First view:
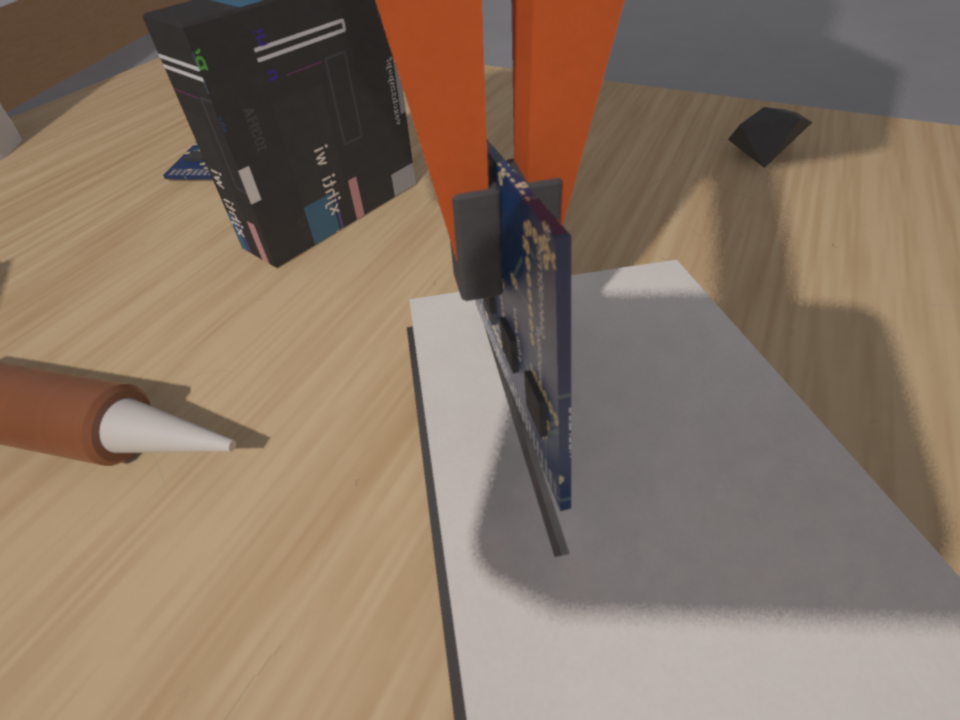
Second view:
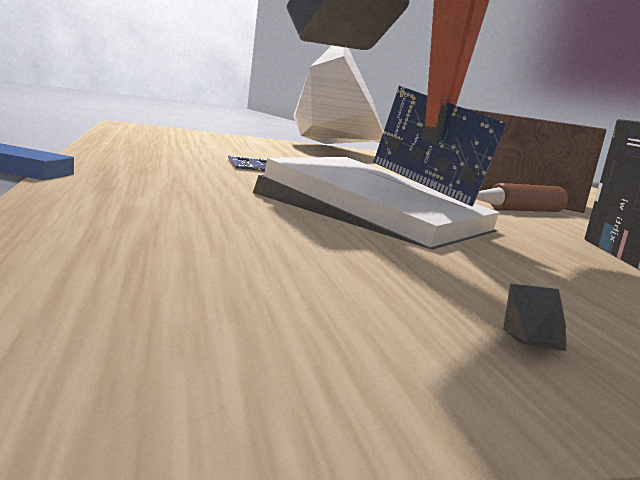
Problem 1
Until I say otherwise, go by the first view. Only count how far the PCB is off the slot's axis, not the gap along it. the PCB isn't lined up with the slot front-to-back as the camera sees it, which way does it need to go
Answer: forward, toward the camera
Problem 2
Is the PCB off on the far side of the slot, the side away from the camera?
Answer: Yes
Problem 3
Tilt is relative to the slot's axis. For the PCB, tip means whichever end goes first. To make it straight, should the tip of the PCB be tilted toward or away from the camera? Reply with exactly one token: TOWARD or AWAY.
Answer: AWAY
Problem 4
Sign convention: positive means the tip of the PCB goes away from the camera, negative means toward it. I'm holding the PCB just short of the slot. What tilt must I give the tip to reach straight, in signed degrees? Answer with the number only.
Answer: 4
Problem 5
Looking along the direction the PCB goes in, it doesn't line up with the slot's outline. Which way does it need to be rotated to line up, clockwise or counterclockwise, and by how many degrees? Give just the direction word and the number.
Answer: clockwise 2
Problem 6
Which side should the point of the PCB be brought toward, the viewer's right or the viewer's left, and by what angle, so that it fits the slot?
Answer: The viewer's left, 3°
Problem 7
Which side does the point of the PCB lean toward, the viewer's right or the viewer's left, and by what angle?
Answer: The viewer's right, 3°
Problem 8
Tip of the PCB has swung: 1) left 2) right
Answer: 2
